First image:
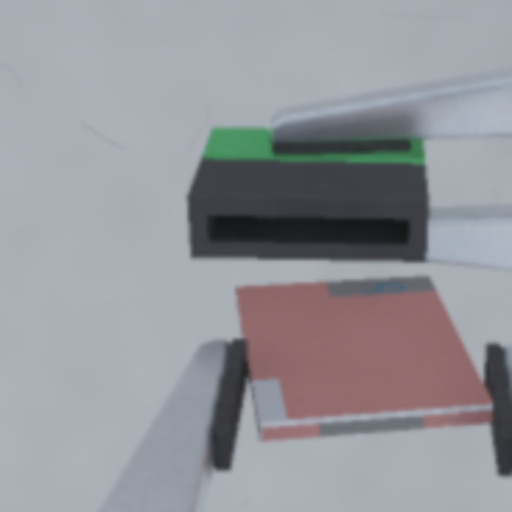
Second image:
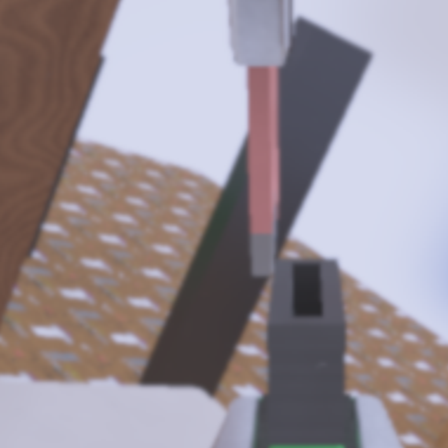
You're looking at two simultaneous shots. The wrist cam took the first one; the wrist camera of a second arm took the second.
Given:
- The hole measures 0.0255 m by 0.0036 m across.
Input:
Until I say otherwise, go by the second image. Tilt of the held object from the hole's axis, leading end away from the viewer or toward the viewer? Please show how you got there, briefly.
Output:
Leading end at (266, 232)
10 mm back along its center line: (264, 143)
If it were straight, that would be at (264, 139)
The difference has a component of 2.0 px toward the viewer
At about 1.16 px/mm, that's 2.0 / 1.16 = 1.7 mm
Its back end leans asin(1.7 / 10) = 10° that way, so its leading end points away from the viewer
Final answer: Away
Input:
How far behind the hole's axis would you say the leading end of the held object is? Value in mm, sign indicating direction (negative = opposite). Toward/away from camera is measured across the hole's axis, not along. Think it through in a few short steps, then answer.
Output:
The second image: leading end at (266, 232), hole at (306, 287)
The first image: leading end at (333, 287), hole at (308, 230)
Let g be the gap along the axis, d the offset away from the second image's camera, and s the offset to the right in the second image
s ≈ -4.6 mm
In the second image it looks 6.1 mm out along the axis: 0.97 g + 0.25 d = 6.1
In the first image it looks 3.9 mm across the axis (right is positive): -0.99 d - 0.14 s = 3.9
Solving: g = 7.1 mm, d = -3.3 mm
Final answer: -3.3
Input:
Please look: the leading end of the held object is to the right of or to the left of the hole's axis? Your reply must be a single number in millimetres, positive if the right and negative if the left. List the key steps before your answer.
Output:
Leading end at (266, 232), hole at (306, 287)
Gap along the axis ≈ 7.2 mm
Pushed straight in, it lands at (267, 294)
Its miss has a component of 39.2 px to the left
Scale that way ≈ 8.59 px/mm
Offset = 39.2 / 8.59 = 4.6 mm
Final answer: -4.6
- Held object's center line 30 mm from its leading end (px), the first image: (375, 415)
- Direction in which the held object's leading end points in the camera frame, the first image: [-0.18, -0.49, 0.85]
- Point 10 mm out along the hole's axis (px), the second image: (306, 201)
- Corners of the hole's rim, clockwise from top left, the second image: (292, 262), (320, 262), (323, 317), (289, 317)
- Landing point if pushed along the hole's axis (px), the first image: (335, 263)
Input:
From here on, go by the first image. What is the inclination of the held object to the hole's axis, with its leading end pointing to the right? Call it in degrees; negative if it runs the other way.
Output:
-10
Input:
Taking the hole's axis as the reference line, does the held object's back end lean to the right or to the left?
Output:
Right
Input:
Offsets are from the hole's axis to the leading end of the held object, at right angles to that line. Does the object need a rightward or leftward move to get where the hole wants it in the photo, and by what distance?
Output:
Leftward, 3.8 mm
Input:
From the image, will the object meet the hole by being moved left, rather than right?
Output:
Yes
